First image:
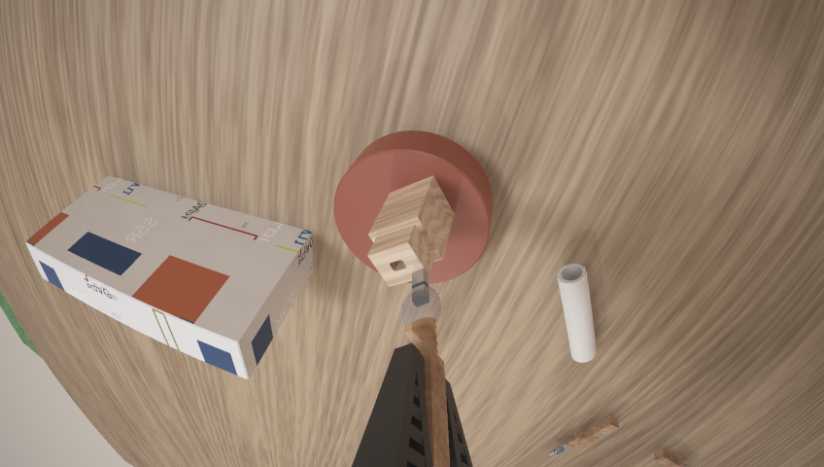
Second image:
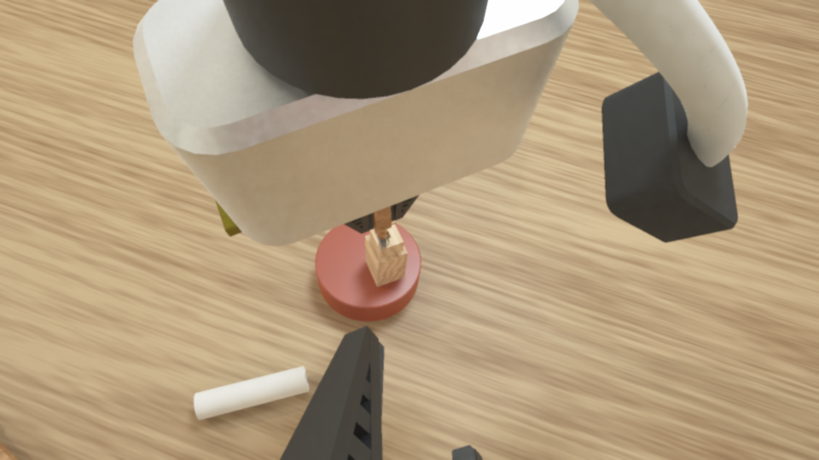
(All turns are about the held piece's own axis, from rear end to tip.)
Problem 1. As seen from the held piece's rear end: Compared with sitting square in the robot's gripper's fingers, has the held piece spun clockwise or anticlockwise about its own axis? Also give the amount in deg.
0°
